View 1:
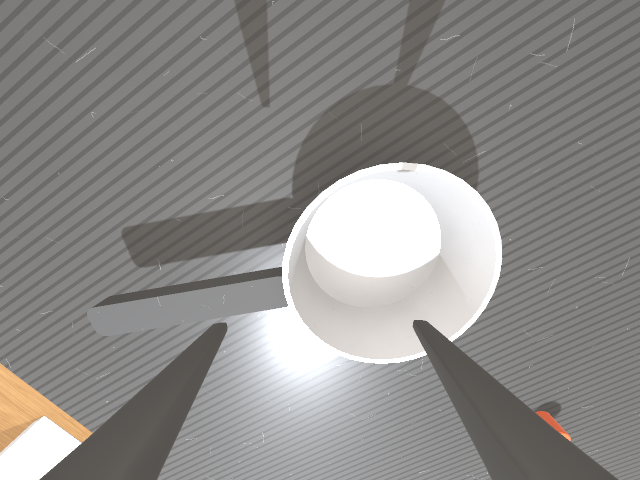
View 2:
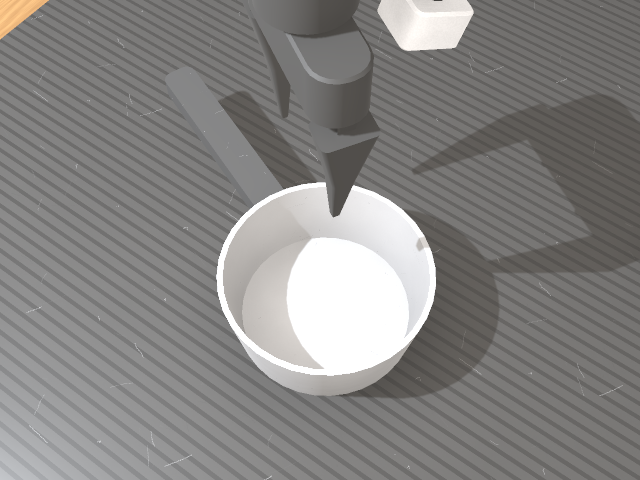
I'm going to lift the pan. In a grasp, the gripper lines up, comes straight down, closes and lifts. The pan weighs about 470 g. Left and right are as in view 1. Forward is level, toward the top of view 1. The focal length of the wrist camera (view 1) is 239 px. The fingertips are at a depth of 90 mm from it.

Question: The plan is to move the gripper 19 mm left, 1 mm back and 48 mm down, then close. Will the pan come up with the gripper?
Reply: No

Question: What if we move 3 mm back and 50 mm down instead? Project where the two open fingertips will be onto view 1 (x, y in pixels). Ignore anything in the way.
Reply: (258, 274) and (379, 273)

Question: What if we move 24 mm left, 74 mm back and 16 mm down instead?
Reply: (208, 423) and (339, 421)
